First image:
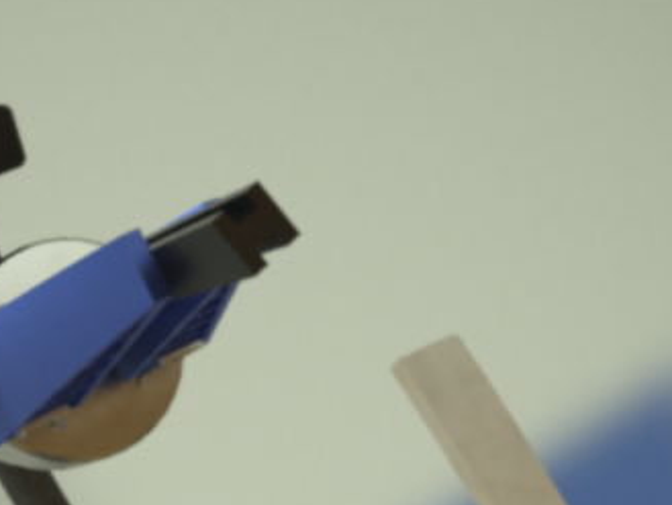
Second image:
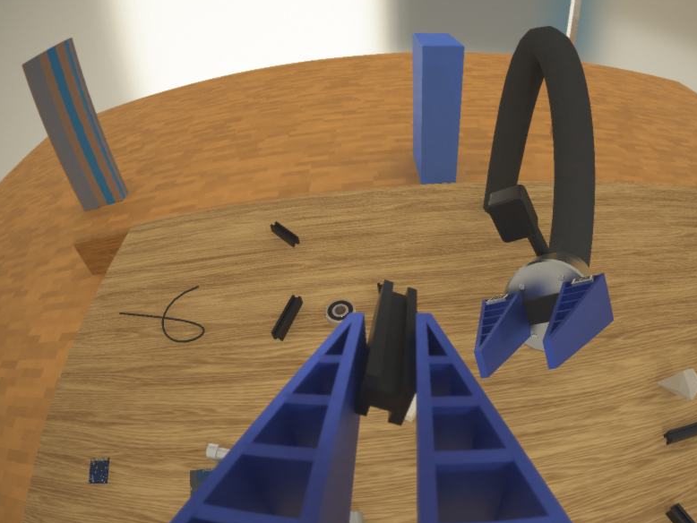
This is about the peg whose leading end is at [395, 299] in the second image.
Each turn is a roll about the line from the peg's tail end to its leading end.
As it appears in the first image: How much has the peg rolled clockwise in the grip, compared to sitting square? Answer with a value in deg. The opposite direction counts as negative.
-19
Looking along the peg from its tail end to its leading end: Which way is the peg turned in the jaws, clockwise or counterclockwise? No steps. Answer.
Clockwise
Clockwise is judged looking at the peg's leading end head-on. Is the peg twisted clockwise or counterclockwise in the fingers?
Counterclockwise
